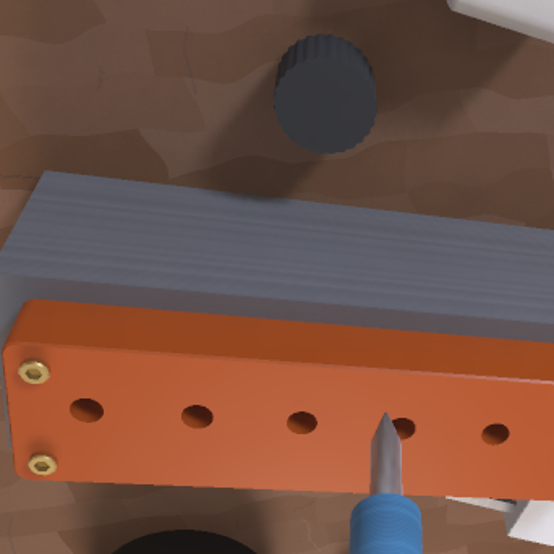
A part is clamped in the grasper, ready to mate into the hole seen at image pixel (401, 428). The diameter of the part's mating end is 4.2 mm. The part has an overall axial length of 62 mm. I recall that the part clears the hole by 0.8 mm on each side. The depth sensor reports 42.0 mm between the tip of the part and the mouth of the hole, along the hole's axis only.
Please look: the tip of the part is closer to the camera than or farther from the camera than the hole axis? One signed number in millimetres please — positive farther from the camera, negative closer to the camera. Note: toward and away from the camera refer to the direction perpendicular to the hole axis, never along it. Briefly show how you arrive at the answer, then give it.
Tip at [385, 414], hole at [401, 428]
Gap along the axis ≈ 42.0 mm
Pushed straight in, it lands at [375, 263]
Its miss has a component of 166.4 px closer to the camera
Scale that way ≈ 4.25 px/mm
Offset = 166.4 / 4.25 = 39.2 mm
Answer: -39.2

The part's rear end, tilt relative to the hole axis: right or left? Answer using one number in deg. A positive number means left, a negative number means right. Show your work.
Tip at [385, 414]
20 mm back along its center line: [385, 516]
If it were straight, that would be at [393, 515]
The difference has a component of 7.3 px left
At about 8.02 px/mm, that's 7.3 / 8.02 = 0.9 mm
Its rear end leans asin(0.9 / 20) = 3° that way, so its tip points right
Answer: 3

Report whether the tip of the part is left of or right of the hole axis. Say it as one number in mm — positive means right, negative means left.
-2.3
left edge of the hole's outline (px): [386, 430]
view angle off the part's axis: 40°
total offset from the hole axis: 39.2 mm
